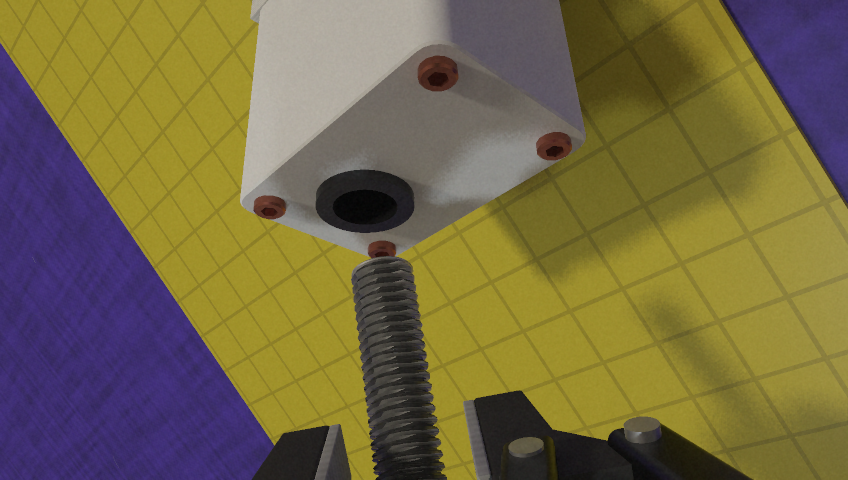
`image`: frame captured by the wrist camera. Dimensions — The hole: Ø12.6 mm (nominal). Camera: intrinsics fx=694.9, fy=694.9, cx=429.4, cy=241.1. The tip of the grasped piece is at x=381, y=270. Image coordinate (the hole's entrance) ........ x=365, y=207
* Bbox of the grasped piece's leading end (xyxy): [351, 255, 411, 284]
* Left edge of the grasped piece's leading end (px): x=351, y=273
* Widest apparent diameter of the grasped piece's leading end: 61 px
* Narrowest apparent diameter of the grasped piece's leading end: 28 px
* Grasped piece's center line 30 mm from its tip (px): x=403, y=427
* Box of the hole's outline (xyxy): [332, 189, 397, 224]
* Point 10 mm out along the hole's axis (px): x=365, y=252
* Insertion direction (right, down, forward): [-0.05, -0.87, 0.50]
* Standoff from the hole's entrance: 12.9 mm
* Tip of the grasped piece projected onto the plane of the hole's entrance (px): x=381, y=212
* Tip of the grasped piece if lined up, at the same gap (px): x=365, y=266
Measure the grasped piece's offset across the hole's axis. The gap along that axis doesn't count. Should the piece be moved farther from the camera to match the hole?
No
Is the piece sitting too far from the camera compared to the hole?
Yes
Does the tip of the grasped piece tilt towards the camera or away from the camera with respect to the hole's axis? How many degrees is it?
0°
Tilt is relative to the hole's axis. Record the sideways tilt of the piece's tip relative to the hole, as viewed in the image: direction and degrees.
Left, 6°
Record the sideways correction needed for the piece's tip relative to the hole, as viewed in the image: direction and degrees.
Right, 6°
